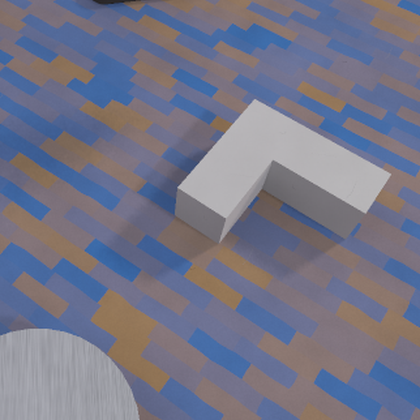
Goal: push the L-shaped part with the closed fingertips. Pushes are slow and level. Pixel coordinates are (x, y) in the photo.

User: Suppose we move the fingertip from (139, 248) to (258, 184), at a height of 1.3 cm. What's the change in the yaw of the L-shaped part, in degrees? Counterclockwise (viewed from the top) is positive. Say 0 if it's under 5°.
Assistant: 0
